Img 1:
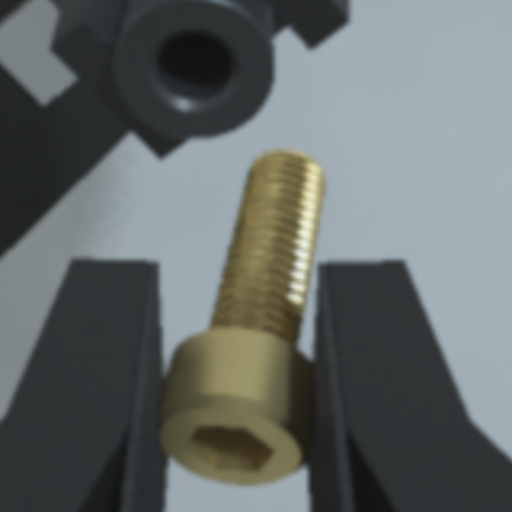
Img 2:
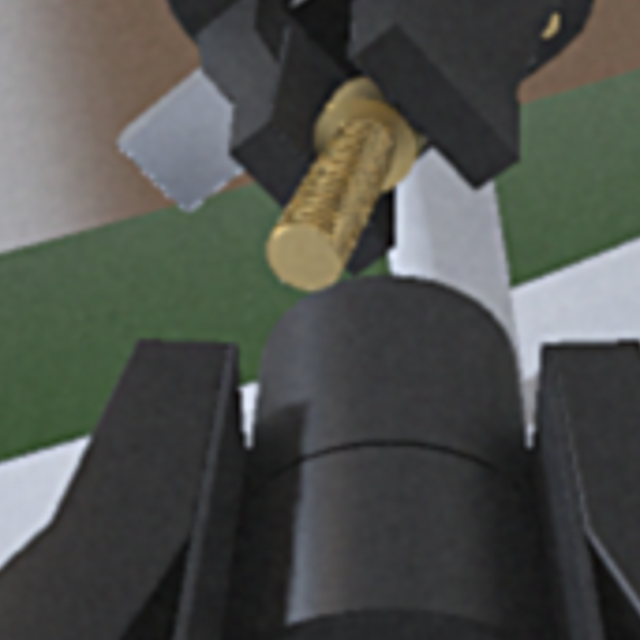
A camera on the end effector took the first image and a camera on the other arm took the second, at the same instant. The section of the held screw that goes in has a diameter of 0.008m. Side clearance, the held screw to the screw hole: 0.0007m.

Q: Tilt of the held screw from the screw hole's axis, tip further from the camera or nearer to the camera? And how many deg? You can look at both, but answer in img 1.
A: nearer, 9 degrees
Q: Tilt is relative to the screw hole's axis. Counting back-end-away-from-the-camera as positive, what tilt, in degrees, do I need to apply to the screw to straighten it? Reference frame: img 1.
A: -9 degrees
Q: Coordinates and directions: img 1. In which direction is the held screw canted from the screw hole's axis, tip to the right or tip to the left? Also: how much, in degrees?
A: right, 9 degrees
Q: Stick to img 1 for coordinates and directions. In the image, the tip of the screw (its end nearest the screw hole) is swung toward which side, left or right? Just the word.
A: right
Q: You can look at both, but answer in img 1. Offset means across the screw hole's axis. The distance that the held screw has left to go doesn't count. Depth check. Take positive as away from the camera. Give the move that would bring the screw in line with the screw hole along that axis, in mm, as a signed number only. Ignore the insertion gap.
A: +1.1
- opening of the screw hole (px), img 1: (193,70)
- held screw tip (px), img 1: (287,176)
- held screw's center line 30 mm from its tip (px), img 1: (235,422)
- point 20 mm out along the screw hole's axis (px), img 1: (185,155)
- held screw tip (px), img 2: (302,259)
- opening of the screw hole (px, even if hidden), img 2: (389,375)
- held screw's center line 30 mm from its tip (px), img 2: (374,129)
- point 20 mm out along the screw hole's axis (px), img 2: (389,240)
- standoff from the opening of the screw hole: 25.7 mm
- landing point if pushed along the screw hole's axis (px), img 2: (283,429)
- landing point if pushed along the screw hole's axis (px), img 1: (278,63)
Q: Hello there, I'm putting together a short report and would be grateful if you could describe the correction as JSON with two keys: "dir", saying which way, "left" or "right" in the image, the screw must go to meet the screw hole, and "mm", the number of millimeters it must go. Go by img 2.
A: {"dir": "right", "mm": 8.1}
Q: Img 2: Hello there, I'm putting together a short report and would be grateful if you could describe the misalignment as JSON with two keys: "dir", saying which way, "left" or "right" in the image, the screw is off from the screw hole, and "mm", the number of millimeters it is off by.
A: {"dir": "left", "mm": 8.1}
